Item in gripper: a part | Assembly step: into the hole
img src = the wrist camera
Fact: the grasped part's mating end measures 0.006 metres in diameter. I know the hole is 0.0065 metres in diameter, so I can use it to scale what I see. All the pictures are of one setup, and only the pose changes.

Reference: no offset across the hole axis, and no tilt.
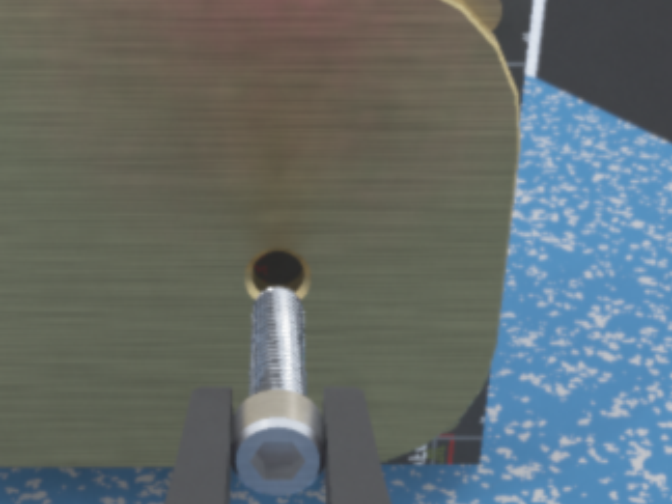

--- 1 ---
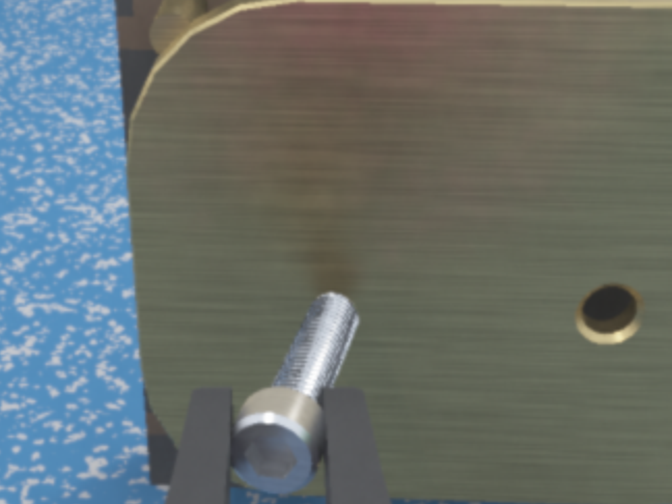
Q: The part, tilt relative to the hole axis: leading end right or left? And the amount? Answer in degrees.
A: right, 10 degrees

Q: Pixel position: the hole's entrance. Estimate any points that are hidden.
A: (610, 313)

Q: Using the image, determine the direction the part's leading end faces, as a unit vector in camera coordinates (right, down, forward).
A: [0.24, -0.54, 0.80]

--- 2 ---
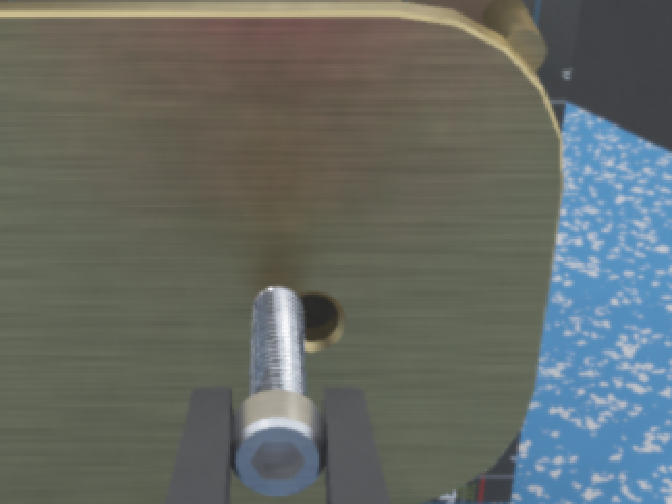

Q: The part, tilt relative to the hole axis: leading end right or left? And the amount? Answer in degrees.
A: 0 degrees

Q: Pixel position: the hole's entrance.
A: (311, 321)

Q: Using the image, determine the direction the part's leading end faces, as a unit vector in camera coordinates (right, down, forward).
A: [0.00, -0.58, 0.81]

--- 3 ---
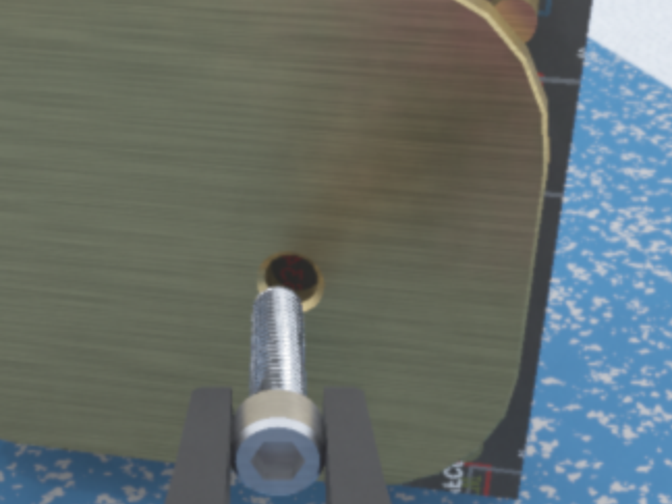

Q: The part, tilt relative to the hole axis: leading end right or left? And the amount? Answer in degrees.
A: left, 11 degrees

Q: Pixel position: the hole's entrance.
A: (290, 282)

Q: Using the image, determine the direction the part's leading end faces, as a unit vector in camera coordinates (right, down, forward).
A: [0.00, -0.58, 0.81]

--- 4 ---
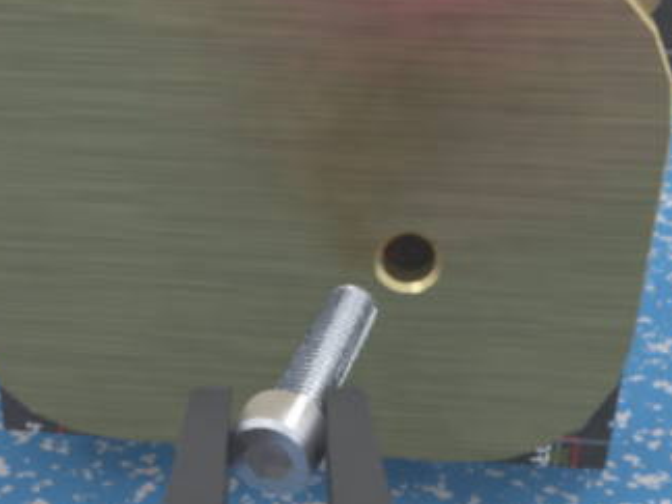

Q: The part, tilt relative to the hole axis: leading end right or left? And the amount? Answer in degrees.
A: right, 12 degrees

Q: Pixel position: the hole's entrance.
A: (408, 262)

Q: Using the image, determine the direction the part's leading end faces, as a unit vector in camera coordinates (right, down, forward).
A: [0.31, -0.58, 0.75]

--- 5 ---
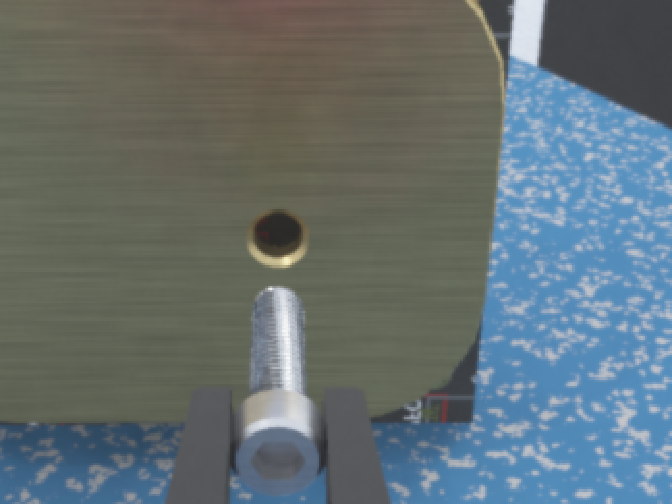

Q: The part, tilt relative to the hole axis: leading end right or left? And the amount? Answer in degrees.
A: 0 degrees

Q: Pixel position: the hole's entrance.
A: (277, 238)

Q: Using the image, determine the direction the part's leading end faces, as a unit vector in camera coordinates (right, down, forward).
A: [0.00, -0.58, 0.81]
